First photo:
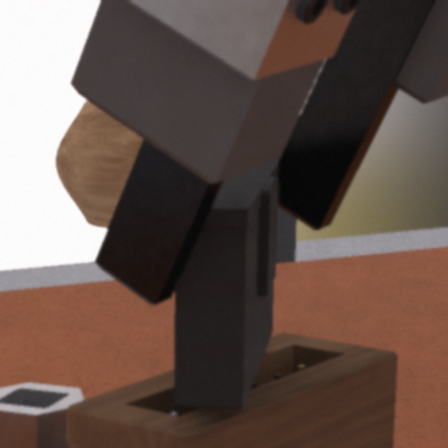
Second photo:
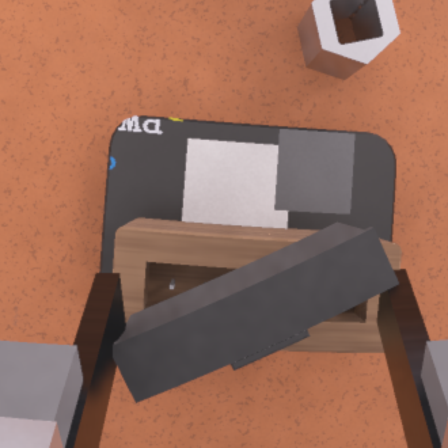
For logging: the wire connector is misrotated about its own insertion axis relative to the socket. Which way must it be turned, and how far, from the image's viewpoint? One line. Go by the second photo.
clockwise 28.5 degrees
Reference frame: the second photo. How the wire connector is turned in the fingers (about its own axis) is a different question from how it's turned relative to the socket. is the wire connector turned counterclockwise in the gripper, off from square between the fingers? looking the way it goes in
yes
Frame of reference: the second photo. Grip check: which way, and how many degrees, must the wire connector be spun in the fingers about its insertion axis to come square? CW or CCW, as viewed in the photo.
CW 23.8°
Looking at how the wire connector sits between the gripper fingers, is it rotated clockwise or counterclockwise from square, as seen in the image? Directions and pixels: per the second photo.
Counterclockwise
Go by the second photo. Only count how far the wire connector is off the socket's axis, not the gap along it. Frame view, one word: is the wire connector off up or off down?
up
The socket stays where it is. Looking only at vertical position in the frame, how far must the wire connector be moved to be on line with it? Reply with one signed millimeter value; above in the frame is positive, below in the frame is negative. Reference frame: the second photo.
-0.8 mm
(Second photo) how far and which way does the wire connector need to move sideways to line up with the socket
2.3 mm right
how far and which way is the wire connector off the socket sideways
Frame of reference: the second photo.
2.3 mm left
